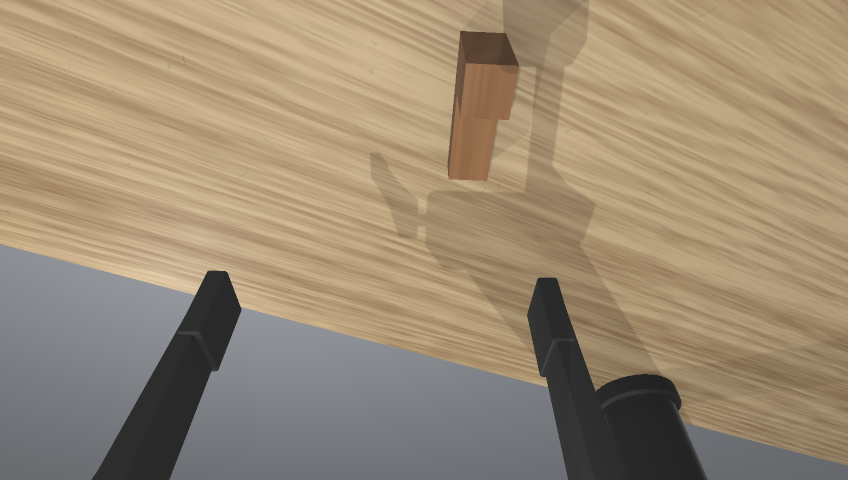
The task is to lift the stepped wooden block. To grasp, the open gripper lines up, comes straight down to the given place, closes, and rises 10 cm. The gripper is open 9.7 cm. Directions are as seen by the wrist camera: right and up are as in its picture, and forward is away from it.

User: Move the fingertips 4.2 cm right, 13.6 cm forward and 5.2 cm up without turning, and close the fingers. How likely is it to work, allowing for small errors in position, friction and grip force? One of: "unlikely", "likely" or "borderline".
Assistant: unlikely

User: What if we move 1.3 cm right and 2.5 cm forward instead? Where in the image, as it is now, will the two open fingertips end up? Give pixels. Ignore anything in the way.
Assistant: (297, 283) and (549, 288)

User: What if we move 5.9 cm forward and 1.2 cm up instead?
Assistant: (289, 249) and (500, 254)
